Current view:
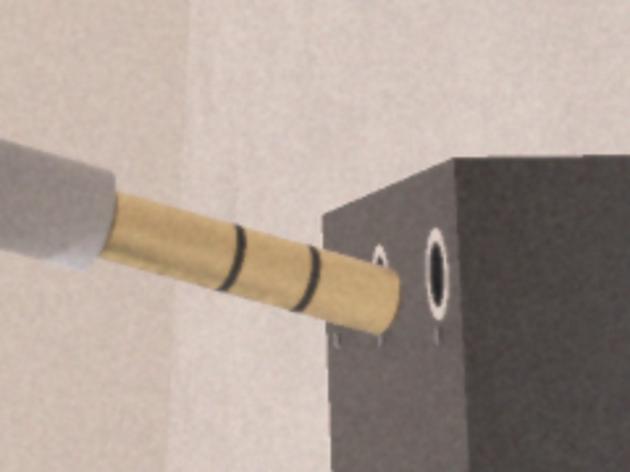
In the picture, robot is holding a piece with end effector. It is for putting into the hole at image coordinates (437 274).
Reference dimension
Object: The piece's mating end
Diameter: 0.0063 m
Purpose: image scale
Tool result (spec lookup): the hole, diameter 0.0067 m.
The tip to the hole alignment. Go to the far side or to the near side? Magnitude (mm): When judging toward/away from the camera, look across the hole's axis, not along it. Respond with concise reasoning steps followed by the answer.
Tip at (391, 303), hole at (437, 274)
Gap along the axis ≈ 7.5 mm
Pushed straight in, it lands at (471, 302)
Its miss has a component of 33.3 px to the near side
Scale that way ≈ 2.48 px/mm
Offset = 33.3 / 2.48 = 13.4 mm
Final answer: far side, 13.4 mm

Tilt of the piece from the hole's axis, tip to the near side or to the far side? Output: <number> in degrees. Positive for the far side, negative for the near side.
15

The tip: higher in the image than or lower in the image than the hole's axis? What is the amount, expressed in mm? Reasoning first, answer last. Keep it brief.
Tip at (391, 303), hole at (437, 274)
Gap along the axis ≈ 7.5 mm
Pushed straight in, it lands at (471, 302)
Its miss has a component of 29.1 px toward the bottom of the picture
Scale that way ≈ 10.35 px/mm
Offset = 29.1 / 10.35 = 2.8 mm
Final answer: lower, 2.8 mm

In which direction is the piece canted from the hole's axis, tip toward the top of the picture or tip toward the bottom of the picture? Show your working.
Tip at (391, 303)
30 mm back along its center line: (95, 220)
If it were straight, that would be at (70, 308)
The difference has a component of 85.8 px toward the top of the picture
At about 10.91 px/mm, that's 85.8 / 10.91 = 7.9 mm
Its back end leans asin(7.9 / 30) = 15° that way, so its tip points toward the bottom of the picture
Final answer: down

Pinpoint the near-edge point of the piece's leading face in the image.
(402, 305)

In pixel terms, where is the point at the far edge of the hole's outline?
(429, 274)

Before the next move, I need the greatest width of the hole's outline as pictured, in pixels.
67 px

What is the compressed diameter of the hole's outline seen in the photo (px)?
15 px

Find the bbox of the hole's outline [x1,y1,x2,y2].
[429, 240, 445, 307]

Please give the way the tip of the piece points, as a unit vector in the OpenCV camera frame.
[0.94, 0.28, 0.21]

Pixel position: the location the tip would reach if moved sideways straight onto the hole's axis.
(362, 275)
